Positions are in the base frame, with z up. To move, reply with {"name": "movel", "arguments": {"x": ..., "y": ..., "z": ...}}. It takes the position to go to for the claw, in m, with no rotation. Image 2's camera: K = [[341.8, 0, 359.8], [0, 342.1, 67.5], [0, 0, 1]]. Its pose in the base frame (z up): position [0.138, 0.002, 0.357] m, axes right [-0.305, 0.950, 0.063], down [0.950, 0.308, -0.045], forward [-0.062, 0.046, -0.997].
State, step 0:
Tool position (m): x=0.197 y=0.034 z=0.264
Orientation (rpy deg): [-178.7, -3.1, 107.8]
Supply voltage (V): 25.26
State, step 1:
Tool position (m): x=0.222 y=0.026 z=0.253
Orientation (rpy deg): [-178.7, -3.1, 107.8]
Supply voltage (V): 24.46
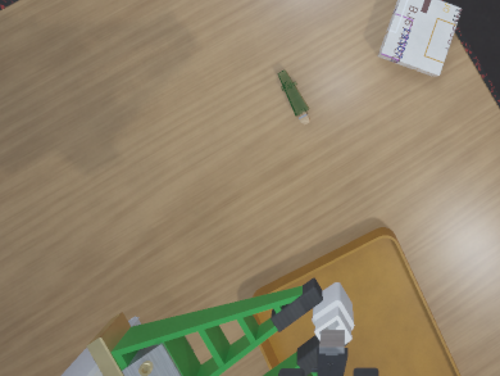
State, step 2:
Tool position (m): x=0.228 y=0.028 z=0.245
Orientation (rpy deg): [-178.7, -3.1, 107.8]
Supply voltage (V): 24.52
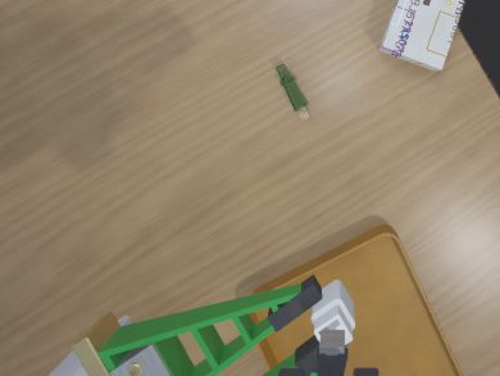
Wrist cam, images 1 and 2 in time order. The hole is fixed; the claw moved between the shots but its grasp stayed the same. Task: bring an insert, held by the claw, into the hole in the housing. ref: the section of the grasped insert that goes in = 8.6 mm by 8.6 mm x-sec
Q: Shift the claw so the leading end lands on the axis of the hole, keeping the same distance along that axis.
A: {"name": "movel", "arguments": {"x": 0.233, "y": 0.030, "z": 0.245}}

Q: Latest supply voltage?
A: 24.52 V

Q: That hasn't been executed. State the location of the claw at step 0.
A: x=0.197 y=0.034 z=0.264
